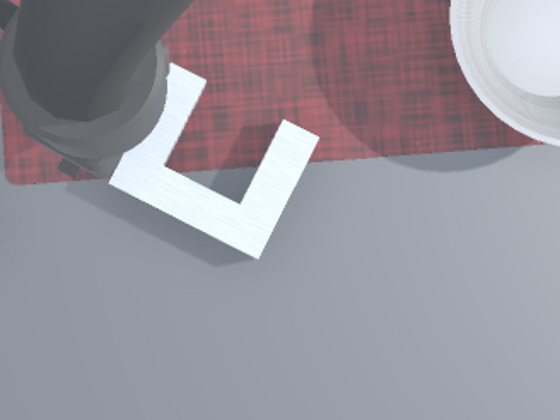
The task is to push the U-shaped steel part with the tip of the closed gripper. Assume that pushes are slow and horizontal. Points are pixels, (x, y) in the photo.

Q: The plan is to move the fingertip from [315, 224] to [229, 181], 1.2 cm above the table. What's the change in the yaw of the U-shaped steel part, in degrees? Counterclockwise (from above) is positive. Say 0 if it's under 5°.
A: 0
